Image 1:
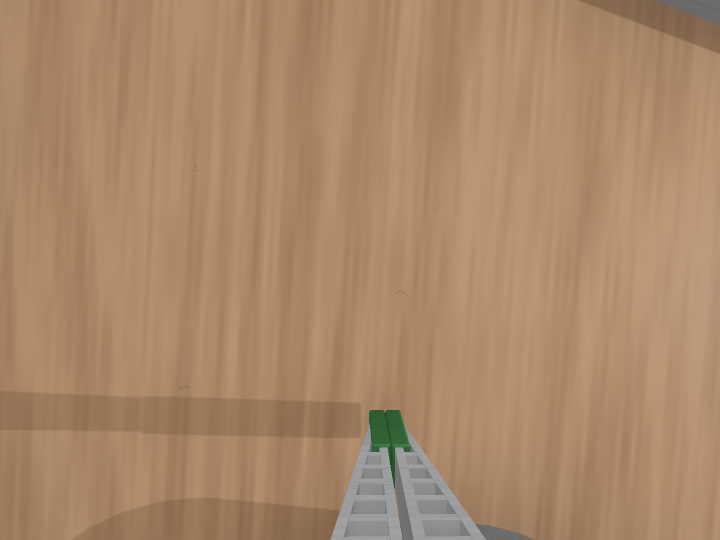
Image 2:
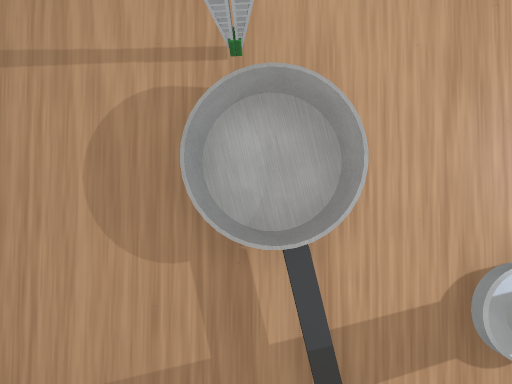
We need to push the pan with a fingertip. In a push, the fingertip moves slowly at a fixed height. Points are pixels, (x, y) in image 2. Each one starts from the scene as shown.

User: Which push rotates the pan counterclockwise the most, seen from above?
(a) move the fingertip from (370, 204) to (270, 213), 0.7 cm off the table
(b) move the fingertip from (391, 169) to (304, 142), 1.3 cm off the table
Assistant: (b)

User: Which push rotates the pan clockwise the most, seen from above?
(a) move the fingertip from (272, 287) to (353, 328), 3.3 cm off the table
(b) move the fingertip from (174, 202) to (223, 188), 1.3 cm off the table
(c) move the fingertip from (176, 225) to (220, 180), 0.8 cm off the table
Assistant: (c)

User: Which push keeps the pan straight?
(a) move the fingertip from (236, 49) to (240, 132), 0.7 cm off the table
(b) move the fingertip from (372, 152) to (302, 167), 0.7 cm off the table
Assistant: (b)

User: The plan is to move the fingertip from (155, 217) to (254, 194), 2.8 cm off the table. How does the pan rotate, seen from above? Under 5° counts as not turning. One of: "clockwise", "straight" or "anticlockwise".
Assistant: anticlockwise

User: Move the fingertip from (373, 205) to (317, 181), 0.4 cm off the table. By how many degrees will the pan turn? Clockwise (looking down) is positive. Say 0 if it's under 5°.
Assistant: 0

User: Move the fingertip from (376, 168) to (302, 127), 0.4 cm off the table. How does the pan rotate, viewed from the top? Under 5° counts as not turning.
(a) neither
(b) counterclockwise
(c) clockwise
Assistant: b
